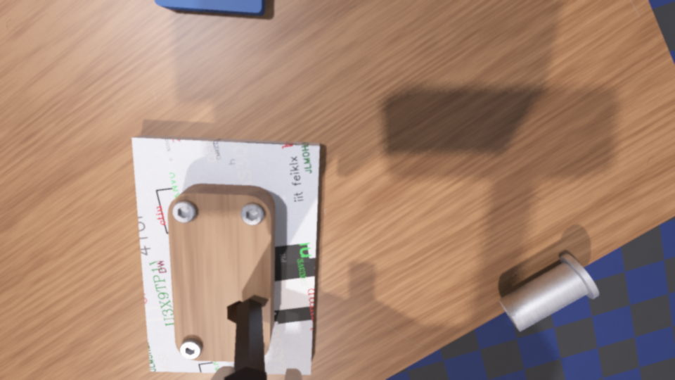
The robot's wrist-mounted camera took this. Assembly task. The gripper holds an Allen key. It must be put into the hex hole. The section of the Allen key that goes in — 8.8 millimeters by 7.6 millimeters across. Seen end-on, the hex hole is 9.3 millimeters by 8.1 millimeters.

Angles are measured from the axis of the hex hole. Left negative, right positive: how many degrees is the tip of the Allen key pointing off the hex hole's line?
-9°
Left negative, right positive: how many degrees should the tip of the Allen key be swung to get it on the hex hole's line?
9°
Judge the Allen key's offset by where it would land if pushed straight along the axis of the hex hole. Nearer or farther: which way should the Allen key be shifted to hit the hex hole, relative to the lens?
Farther
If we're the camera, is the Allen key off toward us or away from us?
toward us
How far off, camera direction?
4 mm too close to the camera.
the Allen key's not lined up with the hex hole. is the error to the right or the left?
to the right
